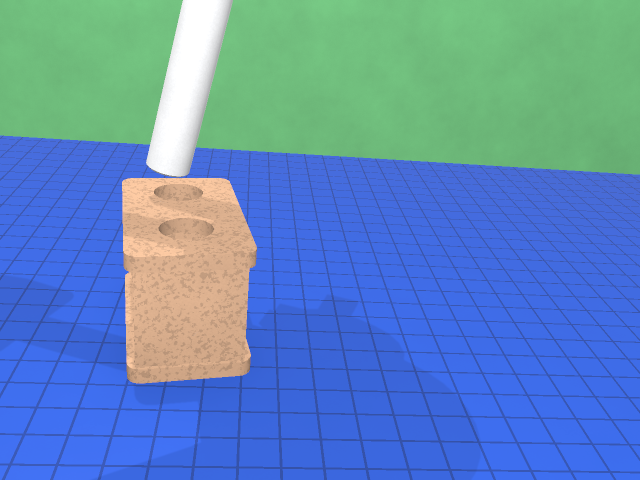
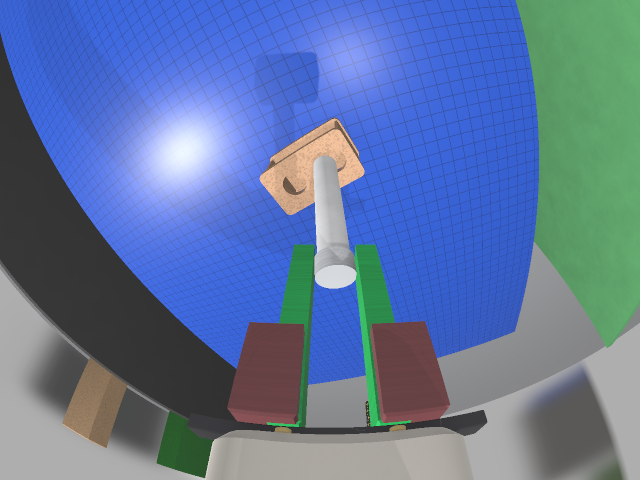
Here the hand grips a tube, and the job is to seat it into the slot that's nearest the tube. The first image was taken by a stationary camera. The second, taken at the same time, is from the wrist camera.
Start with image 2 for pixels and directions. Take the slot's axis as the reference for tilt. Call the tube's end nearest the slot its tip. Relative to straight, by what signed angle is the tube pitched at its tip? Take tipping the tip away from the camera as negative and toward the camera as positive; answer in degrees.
+12°
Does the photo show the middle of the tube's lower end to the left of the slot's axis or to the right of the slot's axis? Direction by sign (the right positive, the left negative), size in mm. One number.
-8.4
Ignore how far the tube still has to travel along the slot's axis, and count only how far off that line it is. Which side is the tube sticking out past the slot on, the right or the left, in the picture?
left
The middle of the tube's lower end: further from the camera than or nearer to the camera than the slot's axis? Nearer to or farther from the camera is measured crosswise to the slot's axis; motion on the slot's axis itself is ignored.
nearer
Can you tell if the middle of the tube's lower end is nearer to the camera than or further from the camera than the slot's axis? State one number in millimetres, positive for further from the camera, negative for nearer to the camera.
-1.6
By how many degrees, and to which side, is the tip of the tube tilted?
4° to the left
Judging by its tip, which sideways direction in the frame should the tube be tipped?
Right
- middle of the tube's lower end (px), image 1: [167, 168]
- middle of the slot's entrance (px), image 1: [178, 192]
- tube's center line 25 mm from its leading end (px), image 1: [179, 120]
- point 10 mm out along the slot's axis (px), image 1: [178, 173]
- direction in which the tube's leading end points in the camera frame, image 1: [-0.30, 0.87, 0.38]
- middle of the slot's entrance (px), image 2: [333, 161]
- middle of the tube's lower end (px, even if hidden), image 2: [324, 164]
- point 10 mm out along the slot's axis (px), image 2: [333, 164]
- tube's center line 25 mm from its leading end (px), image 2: [326, 180]
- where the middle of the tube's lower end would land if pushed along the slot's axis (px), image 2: [324, 159]
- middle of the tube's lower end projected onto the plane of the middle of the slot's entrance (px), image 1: [167, 196]
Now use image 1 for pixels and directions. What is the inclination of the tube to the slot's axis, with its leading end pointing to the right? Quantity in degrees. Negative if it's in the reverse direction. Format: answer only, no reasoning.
-12
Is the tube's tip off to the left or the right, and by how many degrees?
The left, 12°
